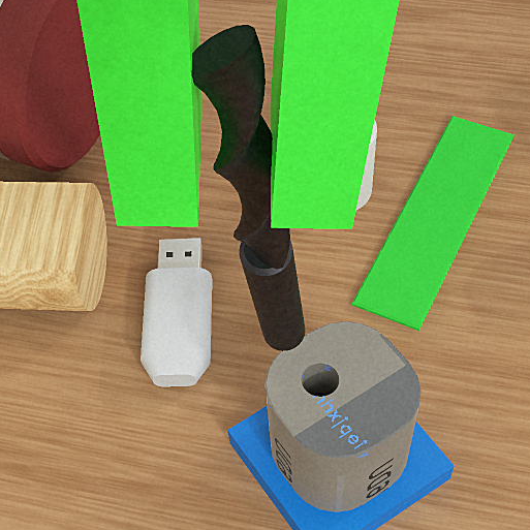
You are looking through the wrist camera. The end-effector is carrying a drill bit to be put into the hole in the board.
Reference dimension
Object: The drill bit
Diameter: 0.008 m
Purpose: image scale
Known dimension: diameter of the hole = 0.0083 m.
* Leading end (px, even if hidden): (284, 331)
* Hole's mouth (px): (320, 379)
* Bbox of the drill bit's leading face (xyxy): [267, 315, 301, 348]
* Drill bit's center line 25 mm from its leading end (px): (273, 285)
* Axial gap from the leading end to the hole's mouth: 28.3 mm
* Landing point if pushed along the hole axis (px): (287, 400)
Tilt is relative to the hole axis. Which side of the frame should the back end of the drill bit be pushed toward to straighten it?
Right
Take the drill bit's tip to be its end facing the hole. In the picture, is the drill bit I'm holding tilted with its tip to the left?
No
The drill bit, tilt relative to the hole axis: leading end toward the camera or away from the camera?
Away
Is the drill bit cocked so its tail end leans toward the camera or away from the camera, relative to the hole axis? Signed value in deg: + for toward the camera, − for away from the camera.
14
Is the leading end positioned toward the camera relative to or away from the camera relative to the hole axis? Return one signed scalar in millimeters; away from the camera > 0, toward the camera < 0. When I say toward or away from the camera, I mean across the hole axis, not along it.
-4.9
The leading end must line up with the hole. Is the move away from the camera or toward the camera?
Away
